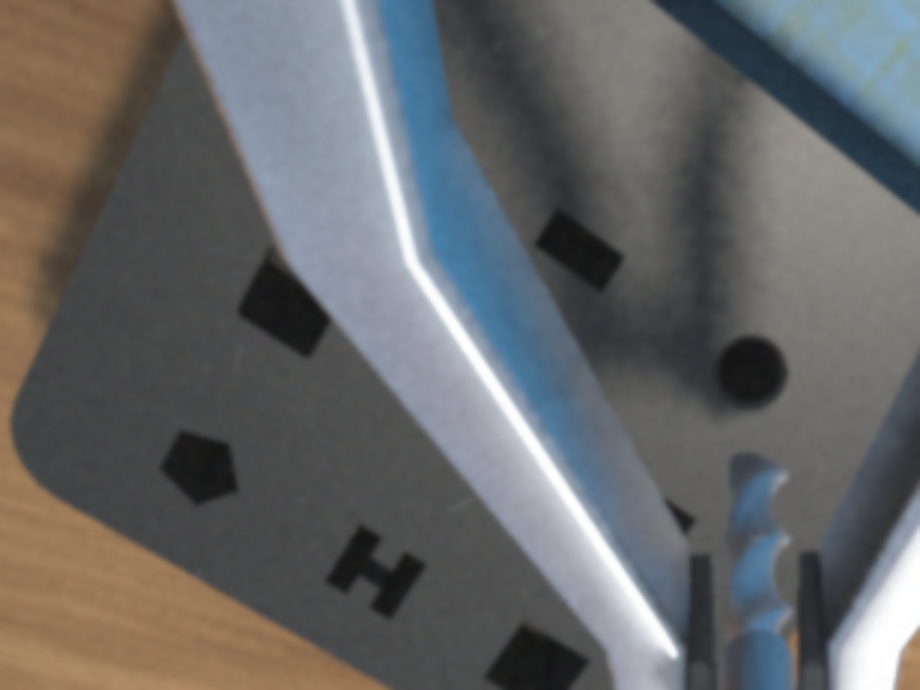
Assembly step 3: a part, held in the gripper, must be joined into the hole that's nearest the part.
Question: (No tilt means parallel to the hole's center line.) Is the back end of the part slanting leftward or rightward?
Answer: It slants leftward.
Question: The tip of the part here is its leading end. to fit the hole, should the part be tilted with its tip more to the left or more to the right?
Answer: left
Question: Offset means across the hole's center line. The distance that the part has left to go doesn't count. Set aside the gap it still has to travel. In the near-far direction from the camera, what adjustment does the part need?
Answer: Move it nearer the camera.
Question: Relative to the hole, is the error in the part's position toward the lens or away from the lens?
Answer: Away from the lens
